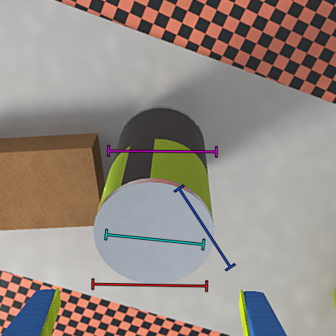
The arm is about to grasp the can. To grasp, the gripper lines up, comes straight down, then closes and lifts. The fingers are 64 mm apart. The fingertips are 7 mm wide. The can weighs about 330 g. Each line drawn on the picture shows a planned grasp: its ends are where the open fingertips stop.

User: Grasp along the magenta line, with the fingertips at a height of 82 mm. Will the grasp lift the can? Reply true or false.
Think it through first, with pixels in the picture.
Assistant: Open fingertips: [108, 150] and [216, 151]
Way in: clear.
The fingers overlap it by 40 mm from their tips.
They meet a corner or a slope.
That's too steep for friction to hold.
Answer: false
